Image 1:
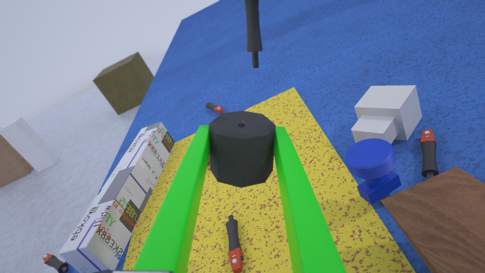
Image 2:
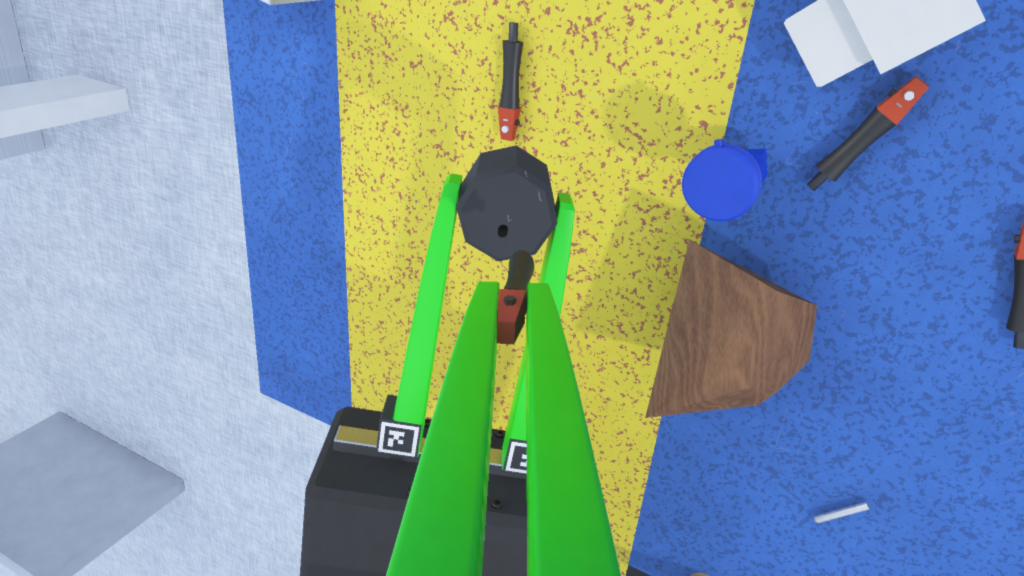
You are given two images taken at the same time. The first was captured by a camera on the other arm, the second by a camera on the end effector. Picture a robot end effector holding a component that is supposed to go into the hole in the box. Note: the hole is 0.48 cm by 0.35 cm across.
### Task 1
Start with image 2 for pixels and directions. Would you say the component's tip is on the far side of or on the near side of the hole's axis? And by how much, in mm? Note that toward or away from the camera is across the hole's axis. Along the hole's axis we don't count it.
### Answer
Near side, 2.5 mm
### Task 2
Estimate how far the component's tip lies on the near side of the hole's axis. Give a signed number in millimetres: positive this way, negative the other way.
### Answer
2.5
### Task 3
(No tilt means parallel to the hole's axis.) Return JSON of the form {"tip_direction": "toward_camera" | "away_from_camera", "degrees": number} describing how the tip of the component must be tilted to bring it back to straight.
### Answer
{"tip_direction": "toward_camera", "degrees": 3}
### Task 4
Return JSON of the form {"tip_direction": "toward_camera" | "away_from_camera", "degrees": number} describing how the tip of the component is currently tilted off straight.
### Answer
{"tip_direction": "away_from_camera", "degrees": 3}
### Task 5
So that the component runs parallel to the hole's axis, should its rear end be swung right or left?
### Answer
Right
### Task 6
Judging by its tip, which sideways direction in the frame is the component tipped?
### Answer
Right
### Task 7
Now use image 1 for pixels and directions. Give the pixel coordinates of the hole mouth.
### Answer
(241,125)
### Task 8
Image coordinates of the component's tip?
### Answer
(255,67)
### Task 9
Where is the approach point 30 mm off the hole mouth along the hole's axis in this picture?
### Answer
(242,67)
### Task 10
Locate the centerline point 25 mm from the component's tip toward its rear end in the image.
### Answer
(252,12)
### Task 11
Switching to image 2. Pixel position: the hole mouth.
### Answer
(502,231)
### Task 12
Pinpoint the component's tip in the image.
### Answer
(523,257)
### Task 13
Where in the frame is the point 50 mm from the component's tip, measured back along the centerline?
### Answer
(507,326)
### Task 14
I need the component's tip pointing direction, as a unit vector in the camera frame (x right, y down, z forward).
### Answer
[0.09, -0.36, 0.93]
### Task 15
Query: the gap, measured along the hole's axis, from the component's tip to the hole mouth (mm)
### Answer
29.3 mm
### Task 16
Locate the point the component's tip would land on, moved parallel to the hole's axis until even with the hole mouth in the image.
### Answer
(523,225)
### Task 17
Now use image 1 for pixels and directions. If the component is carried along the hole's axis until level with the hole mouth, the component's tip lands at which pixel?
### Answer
(253,122)
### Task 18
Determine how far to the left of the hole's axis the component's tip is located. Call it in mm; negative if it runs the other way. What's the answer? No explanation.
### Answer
-6.4
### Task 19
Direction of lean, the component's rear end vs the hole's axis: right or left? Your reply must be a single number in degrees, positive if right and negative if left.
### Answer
-5
